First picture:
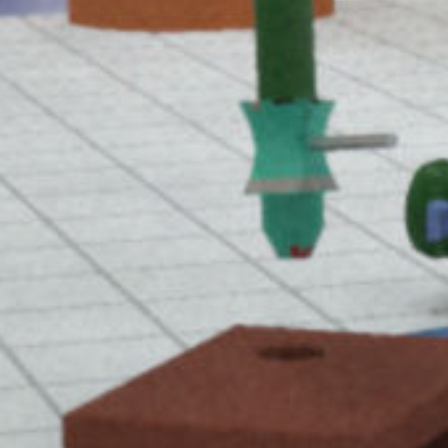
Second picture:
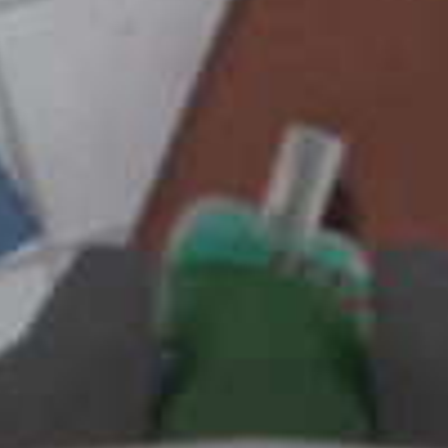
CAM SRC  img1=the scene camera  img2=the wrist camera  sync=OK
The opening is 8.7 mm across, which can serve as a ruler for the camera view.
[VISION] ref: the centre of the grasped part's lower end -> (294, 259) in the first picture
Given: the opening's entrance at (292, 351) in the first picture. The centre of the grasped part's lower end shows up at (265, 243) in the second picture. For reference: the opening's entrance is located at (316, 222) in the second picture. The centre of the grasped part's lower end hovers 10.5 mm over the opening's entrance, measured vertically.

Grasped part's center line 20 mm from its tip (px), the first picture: (287, 100)
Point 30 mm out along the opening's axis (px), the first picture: (285, 113)
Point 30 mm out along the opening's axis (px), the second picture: (388, 303)
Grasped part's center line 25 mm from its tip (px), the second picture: (265, 322)
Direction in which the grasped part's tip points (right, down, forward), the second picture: [0.00, -0.18, 0.98]
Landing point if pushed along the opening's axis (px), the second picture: (246, 217)
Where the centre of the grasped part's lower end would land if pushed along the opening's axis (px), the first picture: (296, 340)

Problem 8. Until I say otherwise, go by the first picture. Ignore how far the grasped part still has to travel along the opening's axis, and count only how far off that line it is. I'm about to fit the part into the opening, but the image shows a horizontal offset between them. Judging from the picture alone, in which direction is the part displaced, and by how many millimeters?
Right, 0.7 mm.

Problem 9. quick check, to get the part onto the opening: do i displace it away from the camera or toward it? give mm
toward the camera, 6.6 mm

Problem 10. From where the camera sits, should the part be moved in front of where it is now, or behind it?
in front

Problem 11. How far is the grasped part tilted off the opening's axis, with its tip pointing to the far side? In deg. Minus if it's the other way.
-10

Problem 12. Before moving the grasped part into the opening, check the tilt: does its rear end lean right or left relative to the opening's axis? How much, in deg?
Left, 1°
